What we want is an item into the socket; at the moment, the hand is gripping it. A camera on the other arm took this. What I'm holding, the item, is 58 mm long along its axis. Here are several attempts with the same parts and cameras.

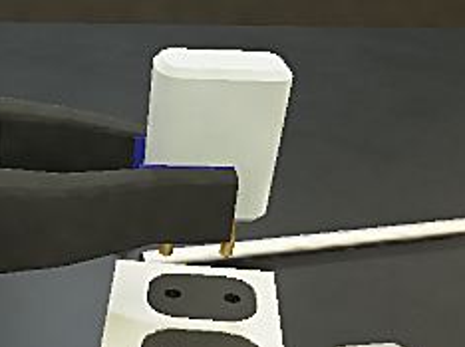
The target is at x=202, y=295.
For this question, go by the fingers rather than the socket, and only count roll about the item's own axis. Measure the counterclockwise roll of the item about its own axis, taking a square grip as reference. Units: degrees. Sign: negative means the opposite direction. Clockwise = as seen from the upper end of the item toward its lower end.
4
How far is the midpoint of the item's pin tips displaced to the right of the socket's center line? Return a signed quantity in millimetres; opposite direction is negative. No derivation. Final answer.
-3.6
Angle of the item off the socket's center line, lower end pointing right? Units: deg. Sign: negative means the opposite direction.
-2

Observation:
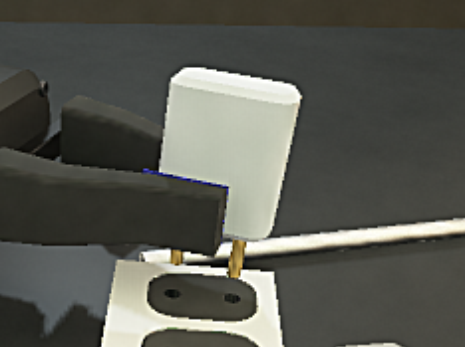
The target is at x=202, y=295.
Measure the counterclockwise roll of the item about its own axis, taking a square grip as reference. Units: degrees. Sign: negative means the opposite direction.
3
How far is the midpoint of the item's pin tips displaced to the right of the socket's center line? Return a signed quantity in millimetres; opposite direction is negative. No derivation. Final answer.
-0.4
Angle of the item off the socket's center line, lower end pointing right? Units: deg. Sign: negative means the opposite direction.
-3

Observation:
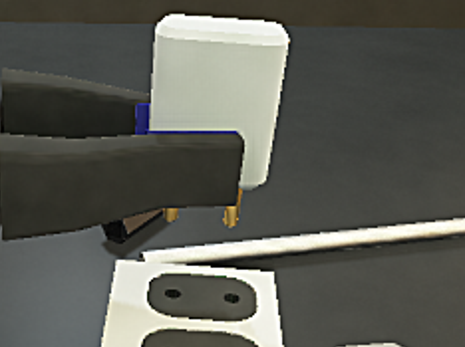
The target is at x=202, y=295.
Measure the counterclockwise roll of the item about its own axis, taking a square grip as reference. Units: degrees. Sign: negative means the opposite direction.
-12
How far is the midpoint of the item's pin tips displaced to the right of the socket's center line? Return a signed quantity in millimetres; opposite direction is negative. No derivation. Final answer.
-3.4
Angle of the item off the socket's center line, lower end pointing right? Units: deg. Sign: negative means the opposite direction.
0

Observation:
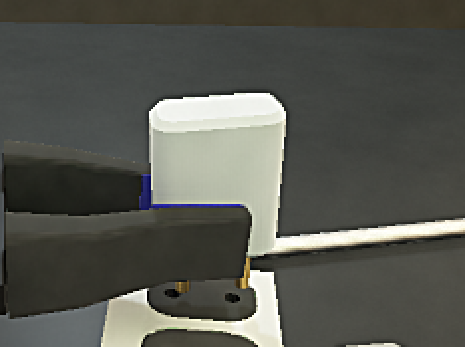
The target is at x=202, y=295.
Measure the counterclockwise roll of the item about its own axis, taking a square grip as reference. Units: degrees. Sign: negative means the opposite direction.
-4
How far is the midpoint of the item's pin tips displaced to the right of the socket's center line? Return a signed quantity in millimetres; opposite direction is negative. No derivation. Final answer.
3.0
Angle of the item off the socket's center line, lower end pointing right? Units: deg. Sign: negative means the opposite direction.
5

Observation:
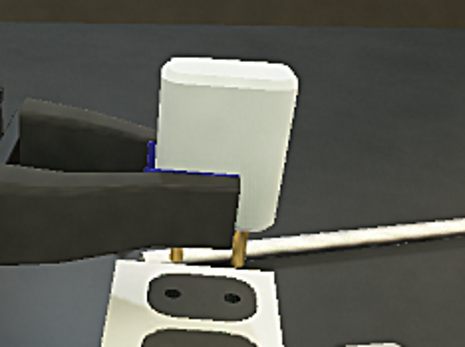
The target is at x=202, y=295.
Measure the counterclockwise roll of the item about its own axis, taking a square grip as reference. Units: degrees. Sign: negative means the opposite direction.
0
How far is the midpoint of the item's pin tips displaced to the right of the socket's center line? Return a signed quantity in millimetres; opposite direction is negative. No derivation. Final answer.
0.0
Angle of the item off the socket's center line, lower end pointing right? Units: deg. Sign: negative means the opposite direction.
0

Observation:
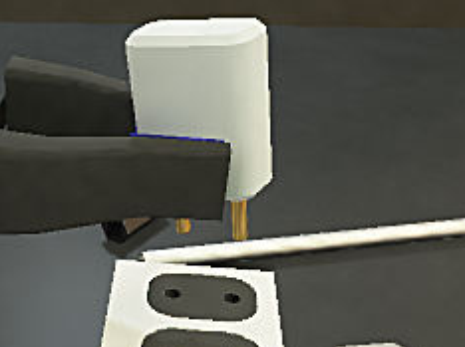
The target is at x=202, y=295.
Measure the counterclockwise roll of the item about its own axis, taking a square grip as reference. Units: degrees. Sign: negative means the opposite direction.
-27
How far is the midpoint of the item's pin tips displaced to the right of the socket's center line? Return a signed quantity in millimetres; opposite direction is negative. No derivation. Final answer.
0.6
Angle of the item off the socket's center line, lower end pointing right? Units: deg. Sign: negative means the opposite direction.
11

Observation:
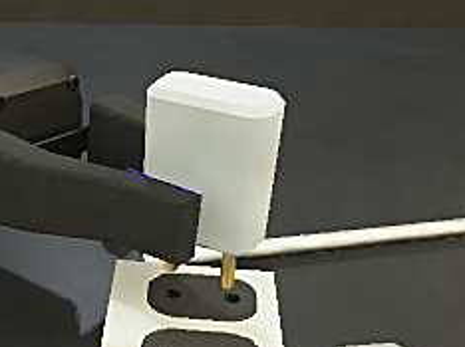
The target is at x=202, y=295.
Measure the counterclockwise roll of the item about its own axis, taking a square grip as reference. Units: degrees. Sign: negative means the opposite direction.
10
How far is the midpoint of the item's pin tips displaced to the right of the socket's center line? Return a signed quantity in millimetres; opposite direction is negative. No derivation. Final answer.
-2.0
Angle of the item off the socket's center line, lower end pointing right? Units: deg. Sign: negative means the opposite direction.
1

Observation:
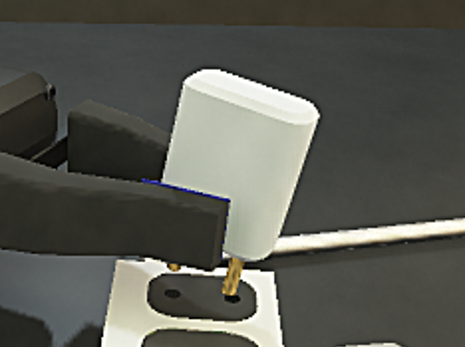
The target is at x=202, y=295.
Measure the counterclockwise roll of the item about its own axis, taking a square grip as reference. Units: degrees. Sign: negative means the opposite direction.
-4
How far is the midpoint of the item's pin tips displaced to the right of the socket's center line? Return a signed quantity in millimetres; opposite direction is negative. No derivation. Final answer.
-1.1
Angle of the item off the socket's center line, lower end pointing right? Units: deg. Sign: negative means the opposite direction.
-8
